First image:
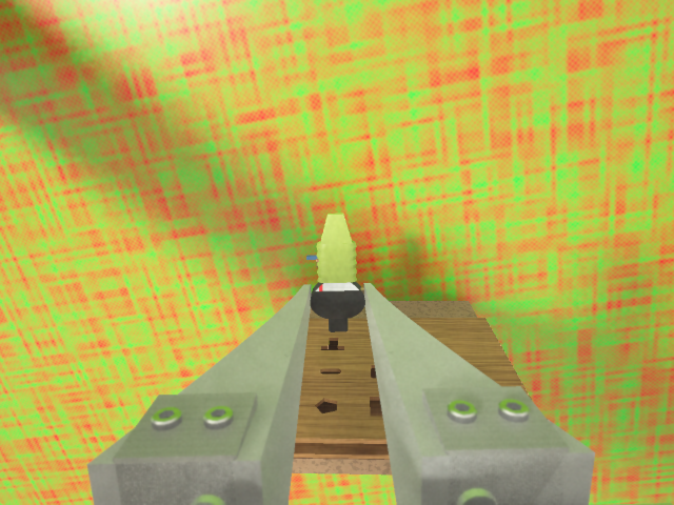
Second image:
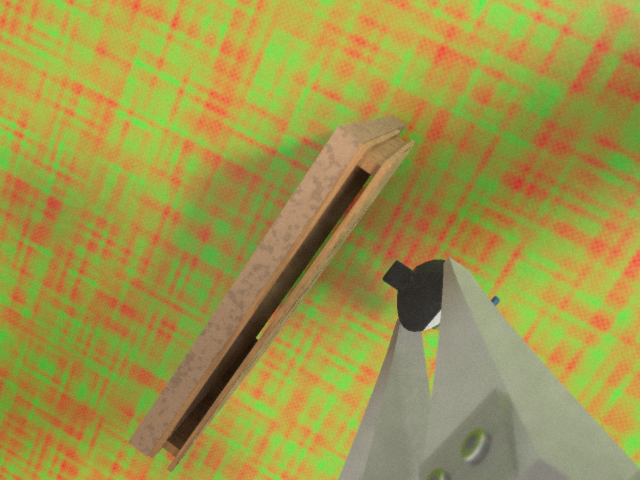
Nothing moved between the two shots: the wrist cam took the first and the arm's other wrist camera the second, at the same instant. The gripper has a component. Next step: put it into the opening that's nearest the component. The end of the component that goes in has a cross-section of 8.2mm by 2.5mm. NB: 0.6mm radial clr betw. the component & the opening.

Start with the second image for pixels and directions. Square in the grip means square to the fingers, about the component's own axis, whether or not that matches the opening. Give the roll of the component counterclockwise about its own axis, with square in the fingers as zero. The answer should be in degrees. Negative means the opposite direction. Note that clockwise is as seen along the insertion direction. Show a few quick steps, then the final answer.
Across its tip, its midline runs from (382, 279) to (396, 260)
Square in the fingers, that would run from (382, 279) to (396, 260)
So it's rolled about 0°
=> 0
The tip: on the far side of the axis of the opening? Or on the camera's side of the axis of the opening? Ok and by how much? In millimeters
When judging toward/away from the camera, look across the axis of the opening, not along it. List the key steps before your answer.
The second image: tip at (389, 269), opening at (348, 230)
The first image: tip at (338, 330), opening at (330, 371)
Let g be the gap along the axis, d the offset away from the second image's camera, and s the offset downward in the second image
s ≈ 2.4 mm
In the second image it looks 17.4 mm out along the axis: 1.0 g + 0.02 d = 17.4
In the first image it looks 16.2 mm out along the axis: 0.81 g + 0.54 d - 0.21 s = 16.2
Solving: g = 17.3 mm, d = 5.0 mm
=> 5.0 mm to the far side
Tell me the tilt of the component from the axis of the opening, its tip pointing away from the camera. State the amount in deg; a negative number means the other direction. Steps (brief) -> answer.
If it were straight, the component would be seen about 94° from end-on
It's seen about 101° from end-on
Its back end leans 101 - 94 = 7° away from the camera, so its tip points towards the camera
=> -7
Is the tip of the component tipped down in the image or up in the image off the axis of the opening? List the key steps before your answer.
Tip at (389, 269)
10 mm back along its center line: (415, 287)
If it were straight, that would be at (415, 288)
The difference has a component of 1.1 px up in the image
At about 3.2 px/mm, that's 1.1 / 3.2 = 0.3 mm
Its back end leans asin(0.3 / 10) = 2° that way, so its tip points down in the image
=> Down
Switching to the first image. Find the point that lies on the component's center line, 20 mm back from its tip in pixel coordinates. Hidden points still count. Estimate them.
(337, 285)
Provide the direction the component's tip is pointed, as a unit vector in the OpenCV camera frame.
[0.02, 0.97, 0.22]
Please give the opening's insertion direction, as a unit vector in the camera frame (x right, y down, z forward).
[0.03, 0.94, 0.34]
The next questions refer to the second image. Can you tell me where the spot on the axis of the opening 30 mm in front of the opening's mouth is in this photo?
(429, 288)
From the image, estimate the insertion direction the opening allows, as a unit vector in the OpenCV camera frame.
[-0.81, -0.59, 0.05]
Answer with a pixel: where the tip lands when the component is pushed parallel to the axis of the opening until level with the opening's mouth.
(344, 237)
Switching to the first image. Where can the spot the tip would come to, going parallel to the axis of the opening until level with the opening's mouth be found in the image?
(339, 365)
